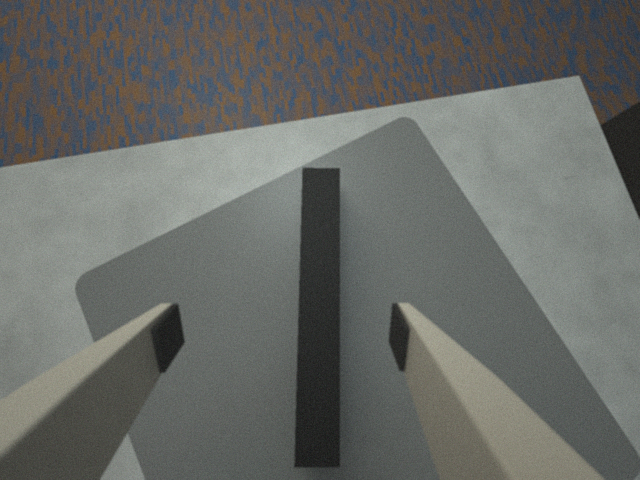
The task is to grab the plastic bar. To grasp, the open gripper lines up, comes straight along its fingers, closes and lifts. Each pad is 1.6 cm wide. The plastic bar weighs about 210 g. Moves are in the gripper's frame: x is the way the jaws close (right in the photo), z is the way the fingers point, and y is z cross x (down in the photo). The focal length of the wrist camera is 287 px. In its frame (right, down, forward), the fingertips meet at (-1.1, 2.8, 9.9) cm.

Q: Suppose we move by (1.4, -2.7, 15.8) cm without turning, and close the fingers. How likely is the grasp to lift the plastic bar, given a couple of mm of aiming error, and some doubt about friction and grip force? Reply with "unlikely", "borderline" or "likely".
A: borderline

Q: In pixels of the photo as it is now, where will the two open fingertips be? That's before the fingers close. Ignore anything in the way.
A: (277, 183) and (362, 183)

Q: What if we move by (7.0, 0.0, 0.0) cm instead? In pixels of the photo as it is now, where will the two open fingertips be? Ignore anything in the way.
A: (385, 321) and (589, 320)

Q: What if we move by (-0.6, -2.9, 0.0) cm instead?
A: (147, 241) and (377, 241)

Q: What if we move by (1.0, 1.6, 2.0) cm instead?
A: (232, 326) and (398, 325)

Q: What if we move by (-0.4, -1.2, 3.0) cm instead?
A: (201, 255) and (366, 255)

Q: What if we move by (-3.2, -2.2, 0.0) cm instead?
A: (70, 262) and (295, 262)

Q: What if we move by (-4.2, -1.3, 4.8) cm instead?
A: (135, 240) and (282, 240)

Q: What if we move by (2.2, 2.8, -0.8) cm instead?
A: (247, 406) and (450, 404)
